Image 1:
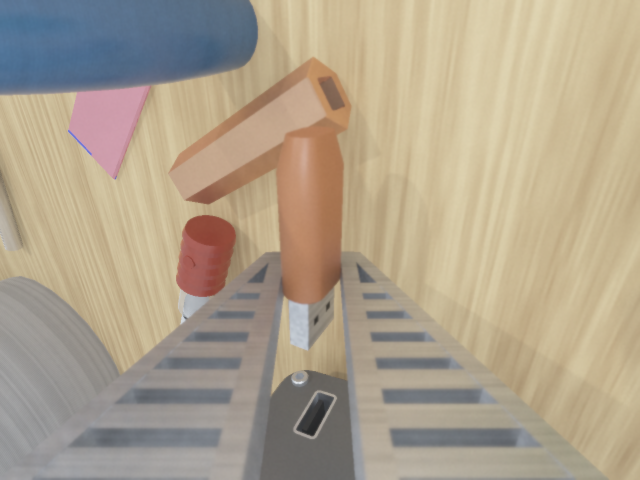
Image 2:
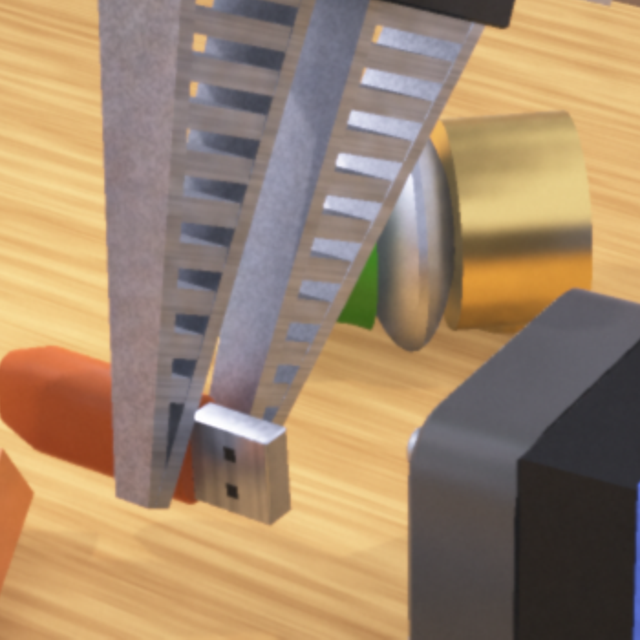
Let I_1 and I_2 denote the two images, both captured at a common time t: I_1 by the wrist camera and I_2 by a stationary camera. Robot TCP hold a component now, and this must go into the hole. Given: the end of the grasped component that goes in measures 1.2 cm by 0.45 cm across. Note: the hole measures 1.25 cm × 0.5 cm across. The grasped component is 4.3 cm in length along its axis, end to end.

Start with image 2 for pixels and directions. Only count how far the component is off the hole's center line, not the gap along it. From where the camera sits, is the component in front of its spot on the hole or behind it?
behind
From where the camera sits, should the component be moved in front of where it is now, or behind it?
in front
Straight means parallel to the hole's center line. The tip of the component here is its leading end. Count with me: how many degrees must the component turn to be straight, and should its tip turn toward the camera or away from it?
5 degrees, away from the camera.
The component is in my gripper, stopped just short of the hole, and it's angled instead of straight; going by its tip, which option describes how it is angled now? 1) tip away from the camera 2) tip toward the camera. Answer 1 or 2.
2
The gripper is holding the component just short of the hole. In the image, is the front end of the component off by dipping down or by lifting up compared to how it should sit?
down
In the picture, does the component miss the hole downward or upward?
It misses upward in the picture.
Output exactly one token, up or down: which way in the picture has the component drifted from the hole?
up
